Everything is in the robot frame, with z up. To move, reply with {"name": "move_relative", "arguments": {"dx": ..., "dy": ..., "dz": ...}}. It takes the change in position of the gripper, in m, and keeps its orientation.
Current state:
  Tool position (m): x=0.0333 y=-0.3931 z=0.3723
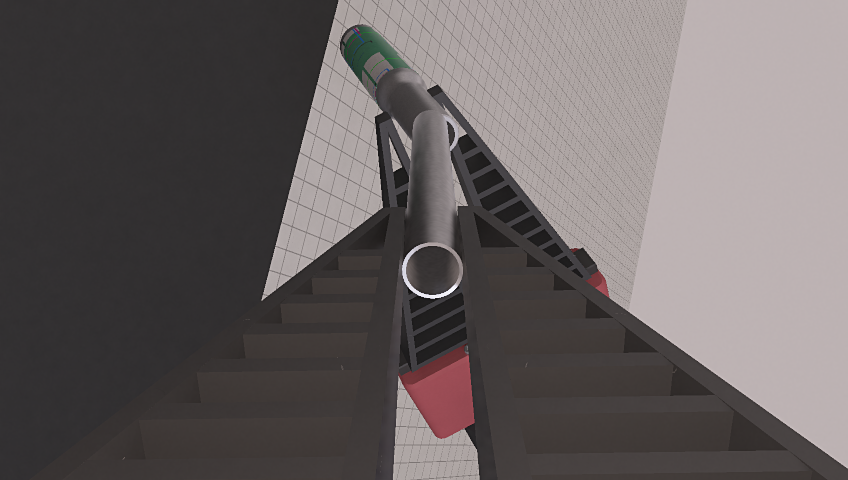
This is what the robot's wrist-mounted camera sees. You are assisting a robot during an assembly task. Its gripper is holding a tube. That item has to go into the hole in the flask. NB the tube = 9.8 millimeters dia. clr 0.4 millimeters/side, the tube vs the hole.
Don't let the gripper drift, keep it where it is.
{"name": "move_relative", "arguments": {"dx": 0.0000, "dy": 0.0000, "dz": 0.0000}}
